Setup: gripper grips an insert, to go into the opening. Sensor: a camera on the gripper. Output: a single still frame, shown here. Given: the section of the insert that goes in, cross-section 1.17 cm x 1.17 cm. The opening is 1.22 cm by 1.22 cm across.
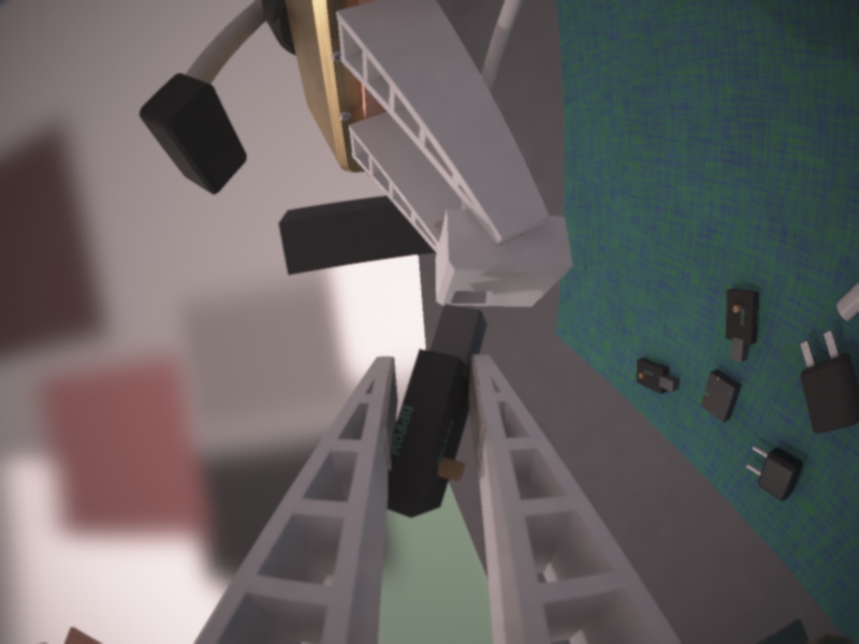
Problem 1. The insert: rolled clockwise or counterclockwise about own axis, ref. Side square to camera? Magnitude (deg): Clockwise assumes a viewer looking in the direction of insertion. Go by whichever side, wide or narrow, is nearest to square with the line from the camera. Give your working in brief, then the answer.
Across its tip, its midline runs from [448, 310] to [484, 316]
Square to the camera, that would run from [448, 308] to [484, 318]
So it's rolled about 17° counterclockwise
Answer: counterclockwise, 17°
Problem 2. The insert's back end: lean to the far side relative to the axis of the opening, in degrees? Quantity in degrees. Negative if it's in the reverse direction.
-3
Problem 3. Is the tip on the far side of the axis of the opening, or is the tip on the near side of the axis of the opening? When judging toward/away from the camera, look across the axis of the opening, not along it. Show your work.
Tip at [466, 313], opening at [471, 297]
Gap along the axis ≈ 7.1 mm
Pushed straight in, it lands at [465, 291]
Its miss has a component of 7.0 px to the near side
Scale that way ≈ 1.07 px/mm
Offset = 7.0 / 1.07 = 6.5 mm
Answer: near side
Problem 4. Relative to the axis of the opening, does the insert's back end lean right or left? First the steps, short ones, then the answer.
Tip at [466, 313]
50 mm back along its center line: [417, 479]
If it were straight, that would be at [470, 486]
The difference has a component of 52.3 px left
At about 3.6 px/mm, that's 52.3 / 3.6 = 14.5 mm
Its back end leans asin(14.5 / 50) = 17° that way, so its tip points right
Answer: left
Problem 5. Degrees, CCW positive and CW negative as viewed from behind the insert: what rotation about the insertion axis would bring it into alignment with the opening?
-22°
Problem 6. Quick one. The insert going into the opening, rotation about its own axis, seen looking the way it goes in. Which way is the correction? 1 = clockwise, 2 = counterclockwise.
1
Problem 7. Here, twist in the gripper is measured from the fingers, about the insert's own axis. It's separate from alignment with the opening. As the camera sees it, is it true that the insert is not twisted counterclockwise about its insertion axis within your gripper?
No
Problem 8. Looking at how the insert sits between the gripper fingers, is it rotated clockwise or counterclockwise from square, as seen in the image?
Counterclockwise
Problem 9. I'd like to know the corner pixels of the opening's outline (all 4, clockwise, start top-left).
[455, 290], [494, 291], [486, 304], [449, 303]
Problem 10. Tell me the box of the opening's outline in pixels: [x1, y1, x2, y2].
[449, 290, 494, 304]
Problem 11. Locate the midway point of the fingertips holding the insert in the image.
[432, 378]
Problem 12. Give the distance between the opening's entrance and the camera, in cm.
12.4 cm
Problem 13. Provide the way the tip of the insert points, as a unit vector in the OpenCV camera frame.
[0.28, -0.92, 0.27]
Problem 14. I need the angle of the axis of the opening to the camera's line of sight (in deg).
71°
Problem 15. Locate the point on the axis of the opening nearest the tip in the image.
[472, 319]
